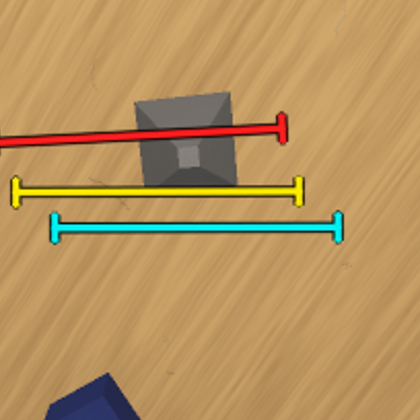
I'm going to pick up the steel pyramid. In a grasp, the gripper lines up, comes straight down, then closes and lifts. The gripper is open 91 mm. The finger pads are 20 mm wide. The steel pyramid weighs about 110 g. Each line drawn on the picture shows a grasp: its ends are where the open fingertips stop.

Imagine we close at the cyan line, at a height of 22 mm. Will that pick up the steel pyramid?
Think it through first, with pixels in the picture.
Open fingertips: [54, 228] and [338, 227]
Way in: clear.
Between the pads: nothing. They close 6 mm to the side of it.
Answer: No
